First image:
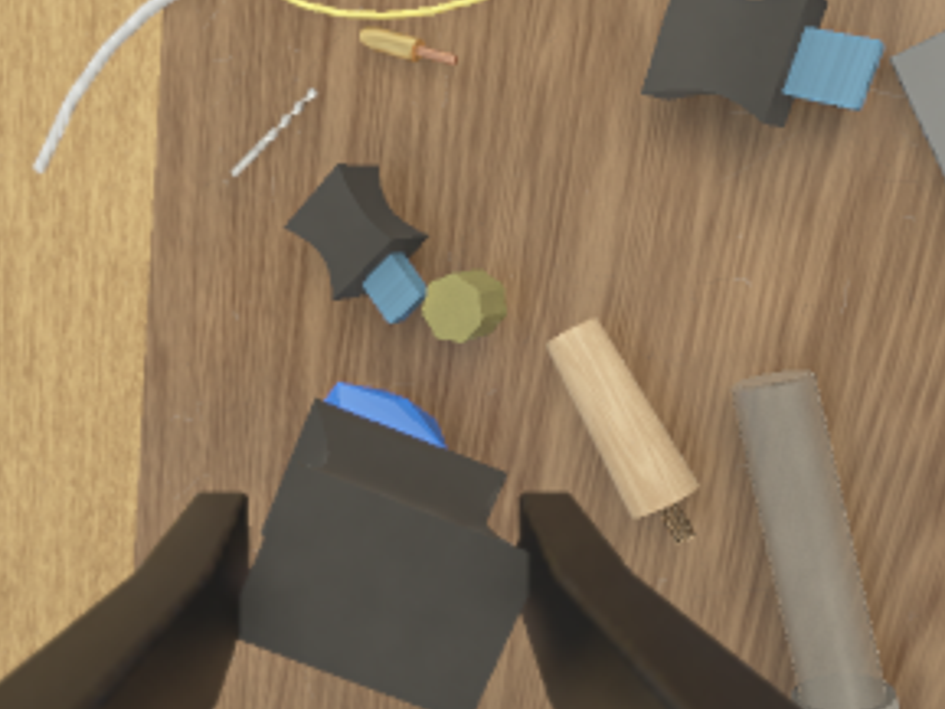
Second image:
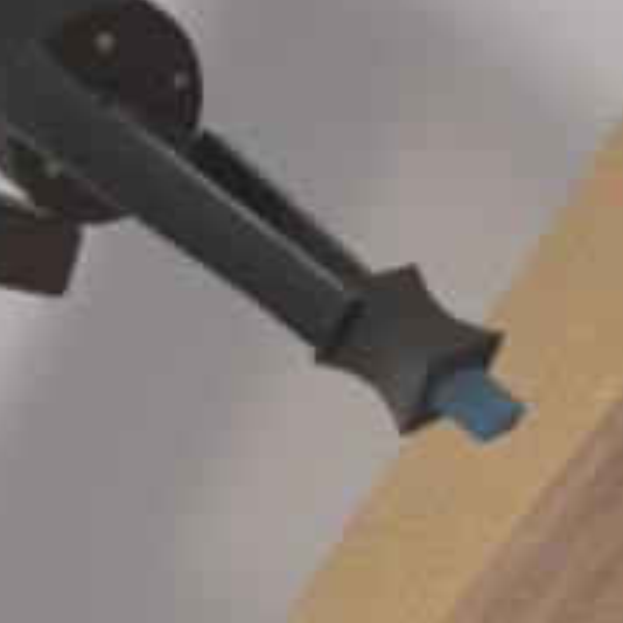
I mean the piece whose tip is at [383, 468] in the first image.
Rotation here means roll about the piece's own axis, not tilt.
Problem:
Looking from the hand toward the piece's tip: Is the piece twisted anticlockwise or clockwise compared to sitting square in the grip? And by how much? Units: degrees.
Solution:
22 degrees clockwise
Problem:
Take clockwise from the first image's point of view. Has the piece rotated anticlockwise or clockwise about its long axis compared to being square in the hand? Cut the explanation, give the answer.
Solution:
clockwise
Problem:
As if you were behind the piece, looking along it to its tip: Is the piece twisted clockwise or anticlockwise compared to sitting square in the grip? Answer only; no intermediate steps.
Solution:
clockwise
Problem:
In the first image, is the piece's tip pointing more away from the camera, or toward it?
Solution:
away
